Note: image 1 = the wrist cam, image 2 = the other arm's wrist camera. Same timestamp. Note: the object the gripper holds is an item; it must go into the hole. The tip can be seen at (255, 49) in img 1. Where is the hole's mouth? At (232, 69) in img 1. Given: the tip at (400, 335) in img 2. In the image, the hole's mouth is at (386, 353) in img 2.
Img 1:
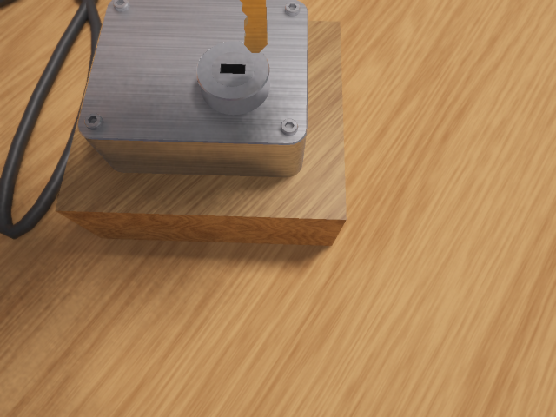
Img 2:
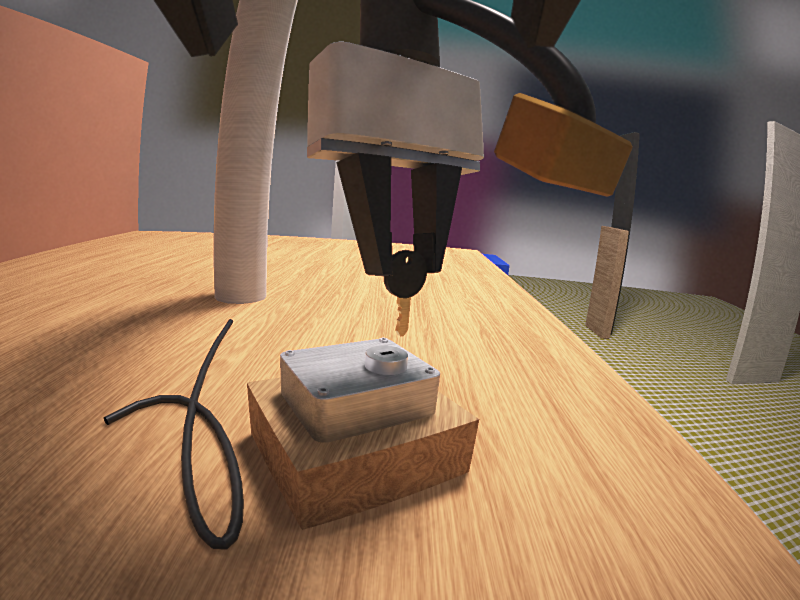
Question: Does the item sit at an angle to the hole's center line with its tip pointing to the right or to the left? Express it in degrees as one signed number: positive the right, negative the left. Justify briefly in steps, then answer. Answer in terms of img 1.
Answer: Tip at (255, 49)
10 mm back along its center line: (253, 19)
If it were straight, that would be at (253, 19)
The difference has a component of 0.0 px to the left
At about 4.02 px/mm, that's 0.0 / 4.02 = 0.0 mm
Its top leans asin(0.0 / 10) = 0° that way
Final answer: 0

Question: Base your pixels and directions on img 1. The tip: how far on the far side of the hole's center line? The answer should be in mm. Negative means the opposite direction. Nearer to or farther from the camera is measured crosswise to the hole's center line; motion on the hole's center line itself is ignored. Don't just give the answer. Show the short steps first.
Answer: Img 1: tip at (255, 49), hole at (232, 69)
Img 2: tip at (400, 335), hole at (386, 353)
Let g be the gap along the axis, d the offset away from img 1's camera, and s the offset to the right in img 1
s ≈ 7.1 mm
In img 1 it looks 4.2 mm out along the axis: 0.66 g + 0.75 d - 0.03 s = 4.2
In img 2 it looks 9.5 mm out along the axis: 0.93 g + 0.28 d + 0.25 s = 9.5
Solving: g = 8.9 mm, d = -1.9 mm
Final answer: -1.9

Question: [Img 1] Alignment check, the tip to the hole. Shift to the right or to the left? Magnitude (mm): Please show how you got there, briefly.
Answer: Tip at (255, 49), hole at (232, 69)
Gap along the axis ≈ 8.8 mm
Pushed straight in, it lands at (257, 71)
Its miss has a component of 23.8 px to the right
Scale that way ≈ 3.37 px/mm
Offset = 23.8 / 3.37 = 7.1 mm
Final answer: 7.1 mm left
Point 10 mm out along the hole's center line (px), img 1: (228, 43)
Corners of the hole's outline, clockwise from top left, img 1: (220, 64), (245, 64), (244, 74), (219, 73)
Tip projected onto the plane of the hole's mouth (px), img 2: (399, 351)

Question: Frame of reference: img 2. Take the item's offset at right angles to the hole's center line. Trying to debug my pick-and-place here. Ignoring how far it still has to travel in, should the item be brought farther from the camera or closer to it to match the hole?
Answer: Closer
